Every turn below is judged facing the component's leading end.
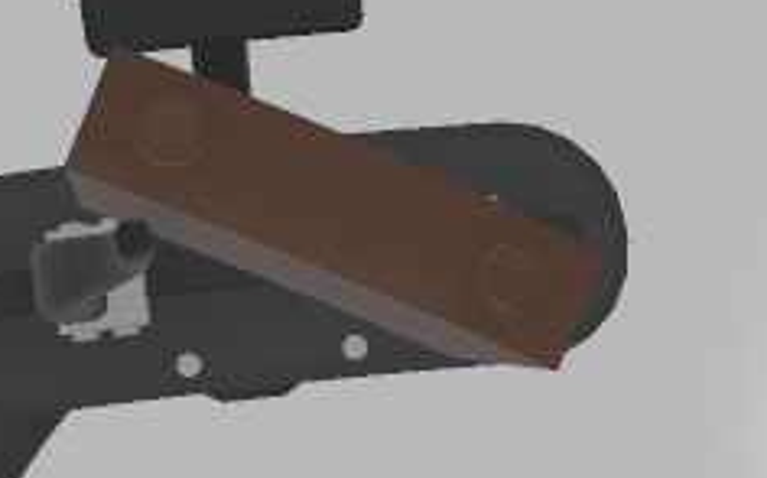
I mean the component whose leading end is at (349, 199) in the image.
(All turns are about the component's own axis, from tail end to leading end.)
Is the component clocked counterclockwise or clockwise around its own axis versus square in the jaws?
clockwise

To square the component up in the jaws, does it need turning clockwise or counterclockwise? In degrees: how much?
29° counterclockwise
